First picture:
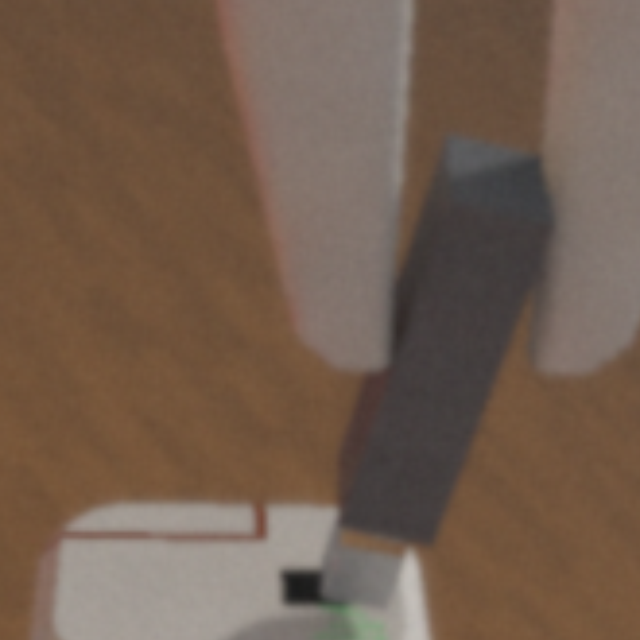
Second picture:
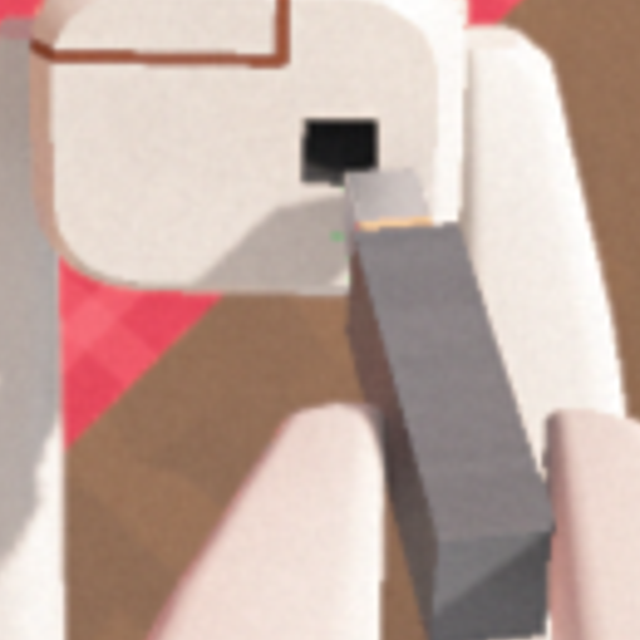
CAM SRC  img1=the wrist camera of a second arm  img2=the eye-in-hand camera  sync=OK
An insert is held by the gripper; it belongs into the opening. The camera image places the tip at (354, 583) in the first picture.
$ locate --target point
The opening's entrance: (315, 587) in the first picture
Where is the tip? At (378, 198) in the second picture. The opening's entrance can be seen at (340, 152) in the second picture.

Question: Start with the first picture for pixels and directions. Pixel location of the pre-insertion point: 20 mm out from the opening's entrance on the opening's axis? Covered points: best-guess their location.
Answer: (329, 304)
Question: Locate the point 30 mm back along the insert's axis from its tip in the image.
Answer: (496, 188)
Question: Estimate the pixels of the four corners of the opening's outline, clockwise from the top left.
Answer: (279, 567), (348, 568), (351, 607), (281, 606)
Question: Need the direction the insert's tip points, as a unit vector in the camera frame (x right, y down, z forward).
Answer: [-0.23, 0.80, 0.56]
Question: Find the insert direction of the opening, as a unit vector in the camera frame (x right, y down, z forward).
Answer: [-0.03, 0.90, 0.44]
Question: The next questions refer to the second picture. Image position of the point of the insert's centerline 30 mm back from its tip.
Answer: (490, 580)
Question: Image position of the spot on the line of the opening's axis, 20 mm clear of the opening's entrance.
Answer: (326, 341)
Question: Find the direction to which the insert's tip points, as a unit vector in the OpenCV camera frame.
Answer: [-0.22, -0.51, 0.83]
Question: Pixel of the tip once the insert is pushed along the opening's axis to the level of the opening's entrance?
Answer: (379, 183)
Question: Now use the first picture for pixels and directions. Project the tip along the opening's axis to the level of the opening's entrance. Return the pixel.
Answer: (352, 605)
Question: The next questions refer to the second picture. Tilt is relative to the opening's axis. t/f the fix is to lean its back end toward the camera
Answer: true
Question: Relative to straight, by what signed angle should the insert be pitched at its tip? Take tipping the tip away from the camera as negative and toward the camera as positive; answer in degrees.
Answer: -9°
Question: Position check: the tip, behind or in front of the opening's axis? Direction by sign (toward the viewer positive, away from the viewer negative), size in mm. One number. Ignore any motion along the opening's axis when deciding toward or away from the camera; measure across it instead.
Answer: -1.9
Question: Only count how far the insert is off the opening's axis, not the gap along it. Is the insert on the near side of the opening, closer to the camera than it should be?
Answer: No
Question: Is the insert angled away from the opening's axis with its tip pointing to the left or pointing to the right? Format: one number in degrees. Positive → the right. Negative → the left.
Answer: -12
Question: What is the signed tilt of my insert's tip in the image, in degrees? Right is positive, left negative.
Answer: -12°
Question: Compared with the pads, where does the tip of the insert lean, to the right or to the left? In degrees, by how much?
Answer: Left, 12°
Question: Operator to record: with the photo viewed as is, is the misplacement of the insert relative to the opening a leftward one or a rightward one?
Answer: Rightward
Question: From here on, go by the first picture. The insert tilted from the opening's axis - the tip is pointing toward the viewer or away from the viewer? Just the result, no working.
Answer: Away
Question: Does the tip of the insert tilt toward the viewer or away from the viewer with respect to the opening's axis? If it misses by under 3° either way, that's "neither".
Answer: Away
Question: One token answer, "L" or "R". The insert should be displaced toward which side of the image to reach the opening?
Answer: L
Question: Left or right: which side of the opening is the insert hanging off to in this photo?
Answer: right
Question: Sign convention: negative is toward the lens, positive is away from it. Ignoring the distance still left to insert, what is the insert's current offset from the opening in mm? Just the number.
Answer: -1.8
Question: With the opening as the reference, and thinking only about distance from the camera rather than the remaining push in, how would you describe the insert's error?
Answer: Closer to the camera than the target
